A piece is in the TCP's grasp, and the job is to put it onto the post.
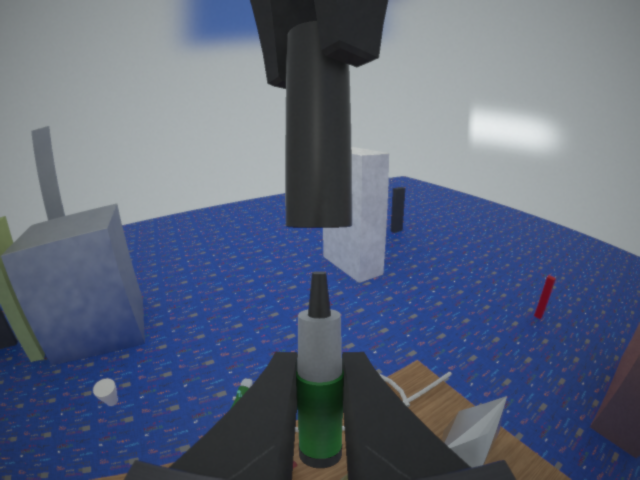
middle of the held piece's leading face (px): (318, 226)
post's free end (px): (319, 272)
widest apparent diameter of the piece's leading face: 67 px
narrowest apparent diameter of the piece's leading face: 4 px
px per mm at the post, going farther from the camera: 0.8
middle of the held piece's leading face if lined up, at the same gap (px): (318, 226)
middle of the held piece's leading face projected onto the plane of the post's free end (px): (319, 272)
